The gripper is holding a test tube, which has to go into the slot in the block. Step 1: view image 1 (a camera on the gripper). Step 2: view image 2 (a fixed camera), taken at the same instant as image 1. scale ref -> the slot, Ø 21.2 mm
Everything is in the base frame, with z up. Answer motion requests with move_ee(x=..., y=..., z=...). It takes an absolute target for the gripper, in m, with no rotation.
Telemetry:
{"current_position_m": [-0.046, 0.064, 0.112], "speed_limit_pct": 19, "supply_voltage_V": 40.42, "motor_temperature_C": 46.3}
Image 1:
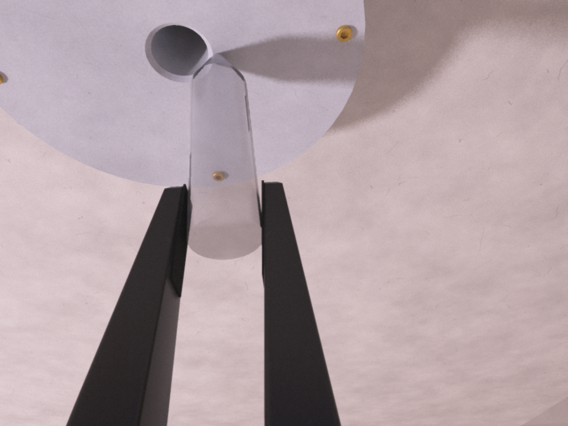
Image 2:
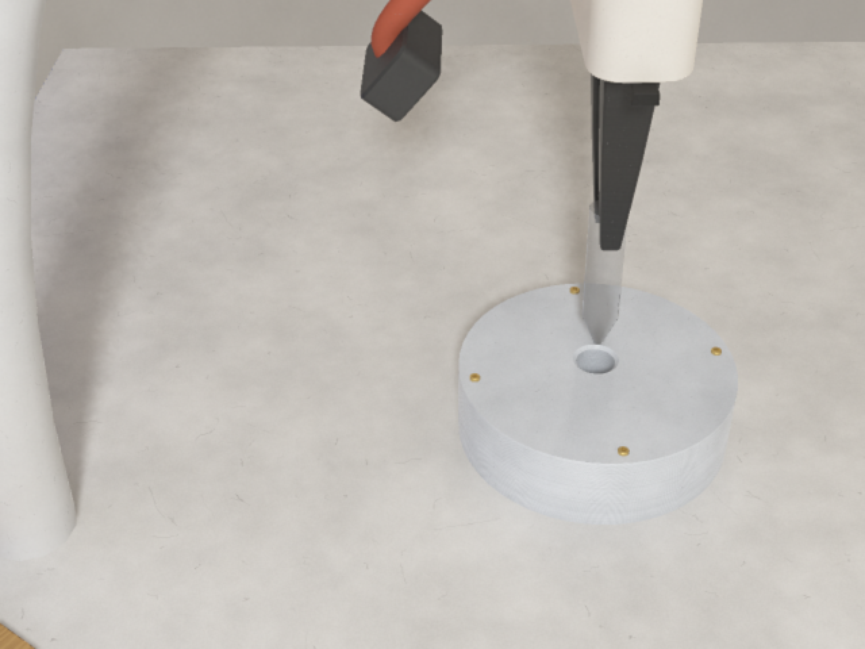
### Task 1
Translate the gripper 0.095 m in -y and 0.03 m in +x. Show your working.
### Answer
Now at [-0.046, 0.064, 0.112]
Move by [0.030, -0.095, 0.000]
x: -0.046 + 0.030 = -0.016
y: 0.064 - 0.095 = -0.031
z: 0.112 + 0.000 = 0.112
Answer: move_ee(x=-0.016, y=-0.031, z=0.112)
